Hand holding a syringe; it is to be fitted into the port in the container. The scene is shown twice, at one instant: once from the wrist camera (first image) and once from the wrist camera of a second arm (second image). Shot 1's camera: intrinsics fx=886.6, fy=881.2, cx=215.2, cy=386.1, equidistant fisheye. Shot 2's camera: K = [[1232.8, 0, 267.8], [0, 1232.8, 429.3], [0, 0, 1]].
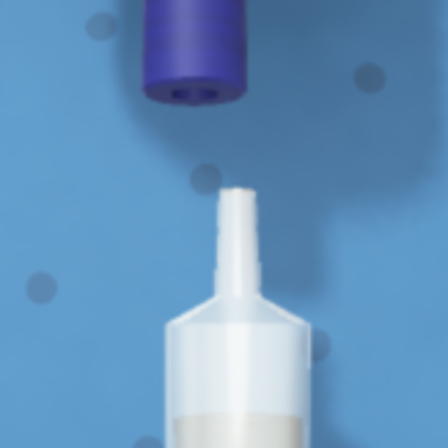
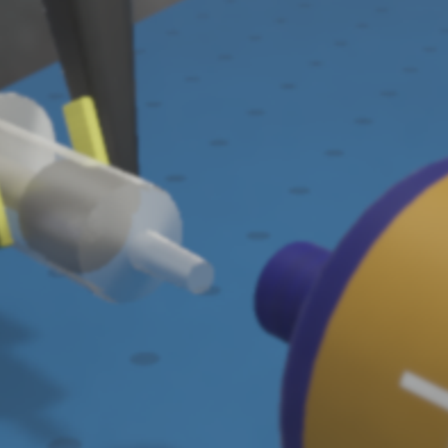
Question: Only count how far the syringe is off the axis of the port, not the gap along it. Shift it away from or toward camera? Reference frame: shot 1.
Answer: Toward
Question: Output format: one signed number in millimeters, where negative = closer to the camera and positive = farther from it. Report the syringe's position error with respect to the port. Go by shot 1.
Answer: 0.8
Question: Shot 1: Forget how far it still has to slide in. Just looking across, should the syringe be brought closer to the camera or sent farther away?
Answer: closer
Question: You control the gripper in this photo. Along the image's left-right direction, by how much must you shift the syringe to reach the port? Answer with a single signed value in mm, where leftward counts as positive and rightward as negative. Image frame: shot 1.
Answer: +4.8 mm
